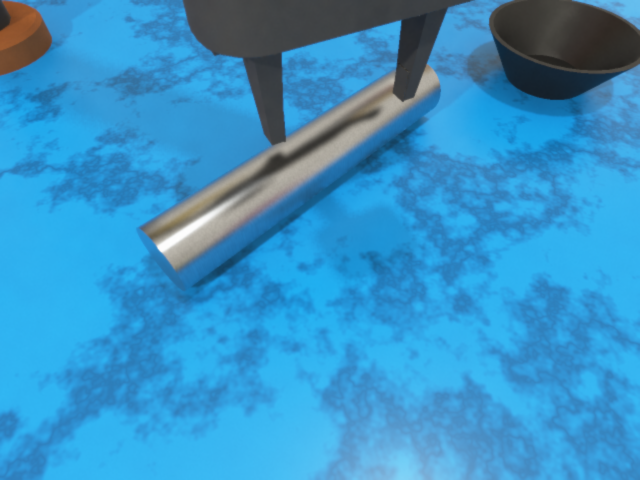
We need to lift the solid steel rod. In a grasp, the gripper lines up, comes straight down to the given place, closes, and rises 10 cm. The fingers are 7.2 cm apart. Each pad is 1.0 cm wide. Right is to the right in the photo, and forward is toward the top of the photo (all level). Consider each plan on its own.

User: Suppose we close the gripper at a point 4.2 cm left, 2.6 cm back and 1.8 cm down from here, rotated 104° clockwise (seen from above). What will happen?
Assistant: It slips out of the fingers as they lift.

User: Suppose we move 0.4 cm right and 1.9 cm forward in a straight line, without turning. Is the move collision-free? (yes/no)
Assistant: yes
